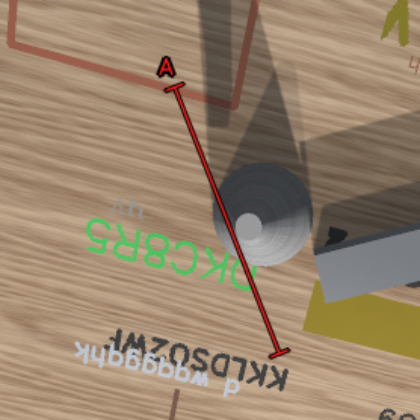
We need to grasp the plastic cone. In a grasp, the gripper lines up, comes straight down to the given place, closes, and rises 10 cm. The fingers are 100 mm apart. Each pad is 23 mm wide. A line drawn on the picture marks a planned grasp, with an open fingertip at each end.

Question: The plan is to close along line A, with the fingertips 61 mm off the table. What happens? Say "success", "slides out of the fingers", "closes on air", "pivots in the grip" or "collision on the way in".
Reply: success
